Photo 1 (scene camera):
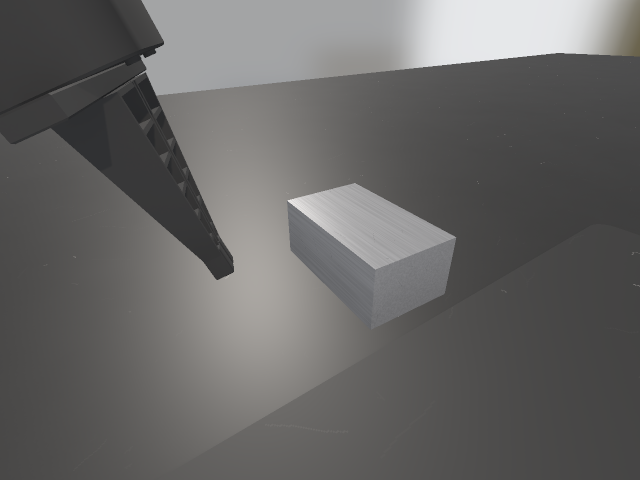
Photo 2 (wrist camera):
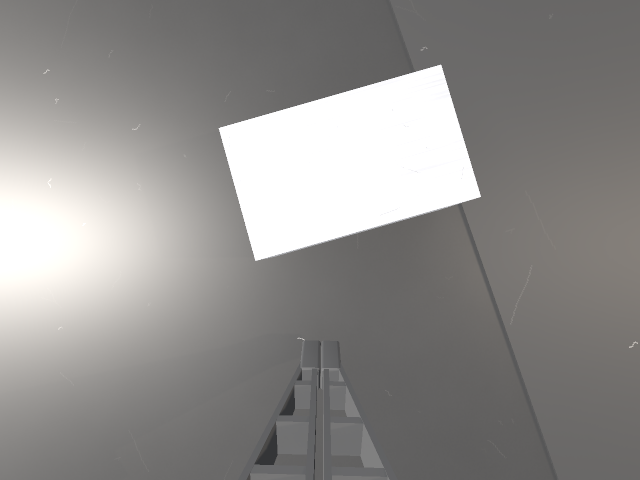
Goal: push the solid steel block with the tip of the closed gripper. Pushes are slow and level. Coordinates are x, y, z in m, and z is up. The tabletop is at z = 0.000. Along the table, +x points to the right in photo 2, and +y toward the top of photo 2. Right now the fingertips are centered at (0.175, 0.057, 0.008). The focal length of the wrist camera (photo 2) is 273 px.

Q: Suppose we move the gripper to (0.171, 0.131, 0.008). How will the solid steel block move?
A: It slides, and turns clockwise by about 40° (seen from above).

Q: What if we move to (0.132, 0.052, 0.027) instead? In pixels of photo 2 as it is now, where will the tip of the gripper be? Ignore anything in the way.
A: (188, 387)
